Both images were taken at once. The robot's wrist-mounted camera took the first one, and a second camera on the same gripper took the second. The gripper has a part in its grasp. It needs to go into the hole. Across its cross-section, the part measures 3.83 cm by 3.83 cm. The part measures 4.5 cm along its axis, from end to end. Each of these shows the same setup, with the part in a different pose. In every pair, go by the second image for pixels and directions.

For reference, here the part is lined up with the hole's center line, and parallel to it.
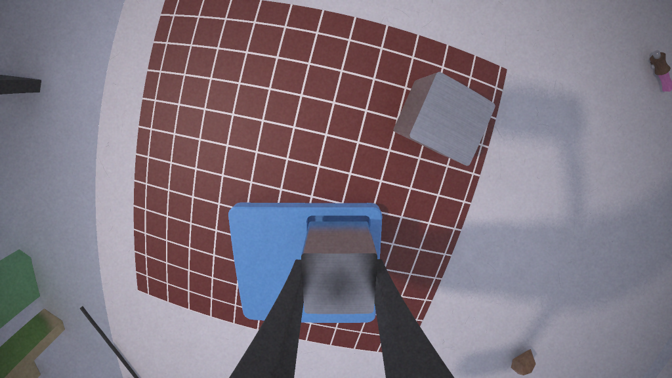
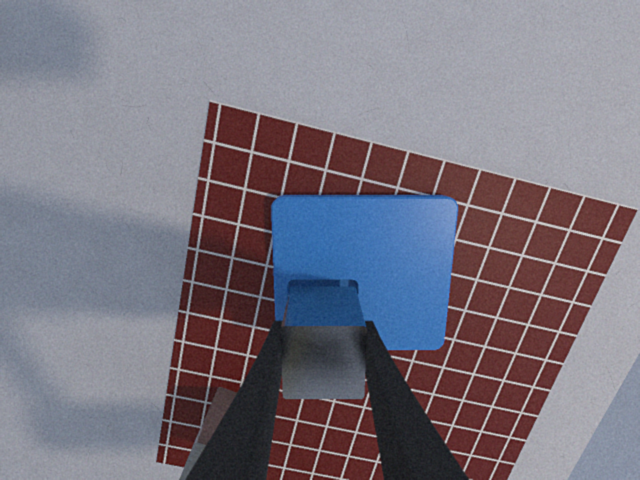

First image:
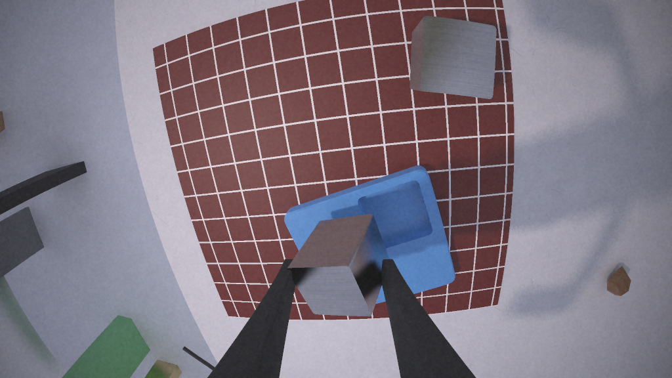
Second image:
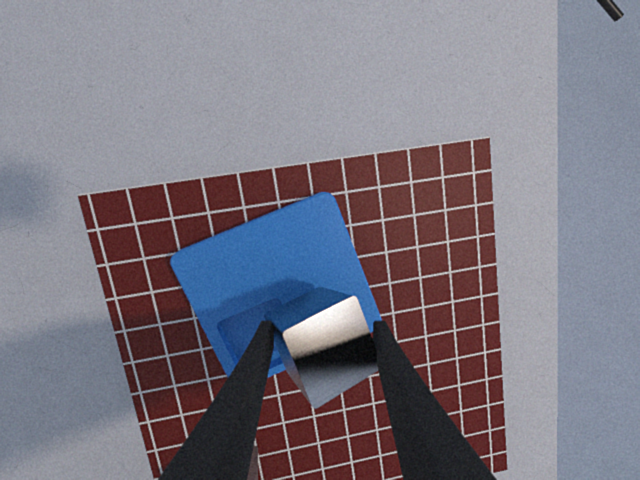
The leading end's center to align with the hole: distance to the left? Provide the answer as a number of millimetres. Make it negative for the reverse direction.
27.0

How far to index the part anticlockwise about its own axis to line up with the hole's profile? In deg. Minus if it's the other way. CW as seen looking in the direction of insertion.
2

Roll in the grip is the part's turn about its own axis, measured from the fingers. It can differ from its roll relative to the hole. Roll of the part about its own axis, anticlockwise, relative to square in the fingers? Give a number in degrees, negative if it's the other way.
22

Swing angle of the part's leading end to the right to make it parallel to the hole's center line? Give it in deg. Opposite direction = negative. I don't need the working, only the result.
13
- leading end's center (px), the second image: (305, 329)
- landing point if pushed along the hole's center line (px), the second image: (303, 318)
